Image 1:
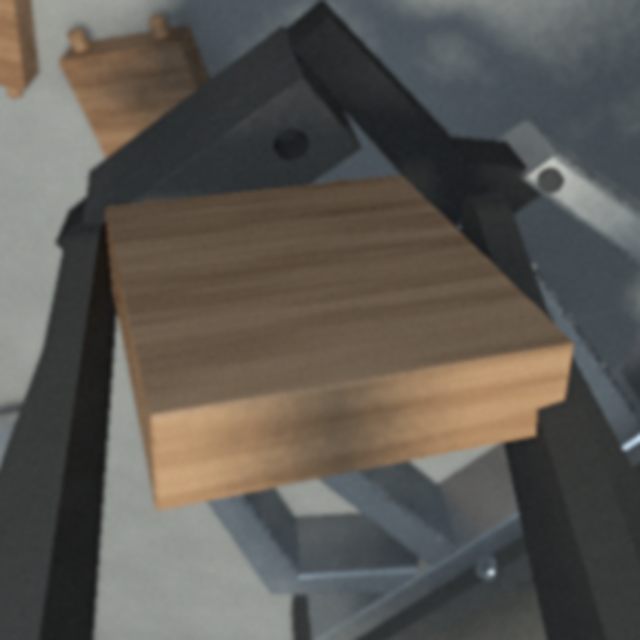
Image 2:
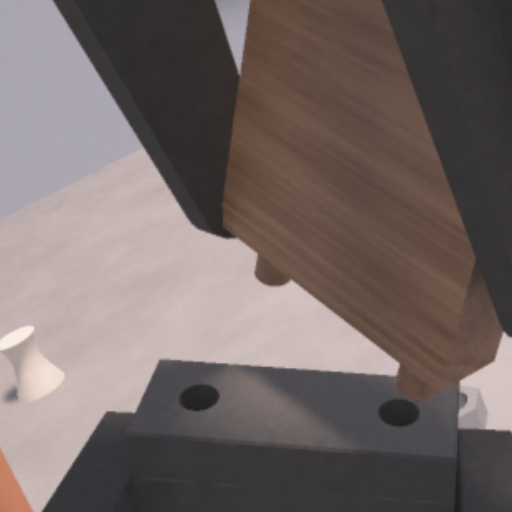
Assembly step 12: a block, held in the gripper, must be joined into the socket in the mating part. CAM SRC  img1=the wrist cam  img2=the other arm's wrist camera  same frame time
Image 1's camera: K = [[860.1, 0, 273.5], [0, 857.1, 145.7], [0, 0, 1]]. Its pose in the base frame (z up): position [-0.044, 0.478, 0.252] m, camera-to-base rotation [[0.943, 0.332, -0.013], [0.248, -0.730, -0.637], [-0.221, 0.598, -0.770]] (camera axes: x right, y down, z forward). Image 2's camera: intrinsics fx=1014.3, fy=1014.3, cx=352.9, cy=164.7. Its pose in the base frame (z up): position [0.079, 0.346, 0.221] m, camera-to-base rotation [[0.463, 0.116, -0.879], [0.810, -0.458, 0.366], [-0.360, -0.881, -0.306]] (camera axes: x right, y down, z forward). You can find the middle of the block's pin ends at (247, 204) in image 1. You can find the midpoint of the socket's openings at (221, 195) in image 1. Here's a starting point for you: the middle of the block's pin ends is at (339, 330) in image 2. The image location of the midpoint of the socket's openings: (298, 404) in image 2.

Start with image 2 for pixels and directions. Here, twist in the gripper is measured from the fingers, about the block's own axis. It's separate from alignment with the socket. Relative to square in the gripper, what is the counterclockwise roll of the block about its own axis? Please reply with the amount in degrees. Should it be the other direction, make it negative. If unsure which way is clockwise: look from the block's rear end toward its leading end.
-5
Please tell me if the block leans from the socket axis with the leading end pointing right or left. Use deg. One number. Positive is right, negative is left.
-10
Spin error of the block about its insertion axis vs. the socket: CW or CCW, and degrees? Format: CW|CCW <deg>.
CW 39
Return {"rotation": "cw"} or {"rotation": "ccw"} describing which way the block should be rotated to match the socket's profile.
{"rotation": "ccw"}
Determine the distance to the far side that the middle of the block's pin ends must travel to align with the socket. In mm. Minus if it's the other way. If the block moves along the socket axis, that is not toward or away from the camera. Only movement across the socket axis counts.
-1
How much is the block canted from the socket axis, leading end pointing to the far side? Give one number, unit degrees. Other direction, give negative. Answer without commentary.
+1
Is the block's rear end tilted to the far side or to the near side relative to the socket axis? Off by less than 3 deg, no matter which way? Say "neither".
neither
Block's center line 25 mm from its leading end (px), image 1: (294, 285)
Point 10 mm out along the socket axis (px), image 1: (226, 228)
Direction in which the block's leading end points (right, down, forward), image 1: [-0.27, -0.36, 0.89]
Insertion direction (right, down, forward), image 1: [-0.13, -0.48, 0.87]
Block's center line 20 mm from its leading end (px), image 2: (364, 212)
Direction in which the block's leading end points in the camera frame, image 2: [-0.18, 0.87, 0.46]
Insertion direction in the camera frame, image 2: [0.01, 0.89, 0.46]
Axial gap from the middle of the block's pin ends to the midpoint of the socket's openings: 12 mm
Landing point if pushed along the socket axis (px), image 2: (340, 396)
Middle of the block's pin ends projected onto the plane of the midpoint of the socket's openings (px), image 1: (239, 165)
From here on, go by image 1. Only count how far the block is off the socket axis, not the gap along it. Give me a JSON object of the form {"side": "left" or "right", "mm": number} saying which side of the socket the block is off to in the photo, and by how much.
{"side": "right", "mm": 4}
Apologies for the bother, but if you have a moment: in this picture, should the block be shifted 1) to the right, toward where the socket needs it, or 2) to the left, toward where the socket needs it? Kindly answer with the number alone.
2
